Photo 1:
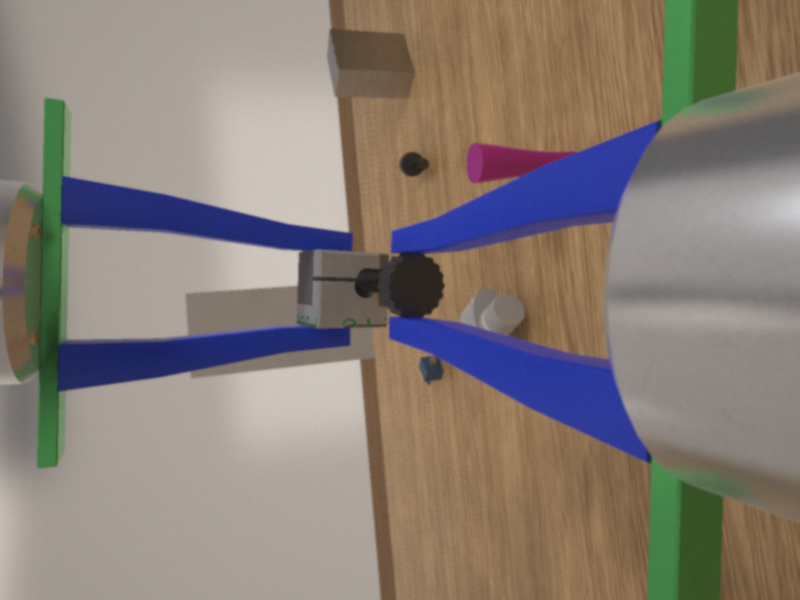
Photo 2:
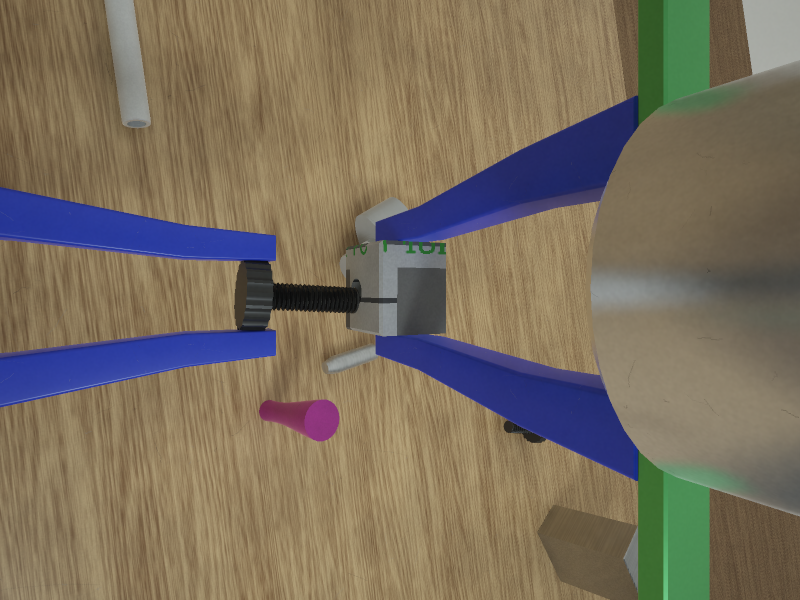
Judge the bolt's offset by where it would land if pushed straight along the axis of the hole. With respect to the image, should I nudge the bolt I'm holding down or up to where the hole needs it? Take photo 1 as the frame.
down
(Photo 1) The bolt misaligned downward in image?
No
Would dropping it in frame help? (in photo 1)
Yes
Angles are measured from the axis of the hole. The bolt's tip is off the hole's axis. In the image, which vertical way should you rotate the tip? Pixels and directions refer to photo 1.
Down
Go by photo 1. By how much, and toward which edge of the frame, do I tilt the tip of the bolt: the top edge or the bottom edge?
3° toward the bottom edge
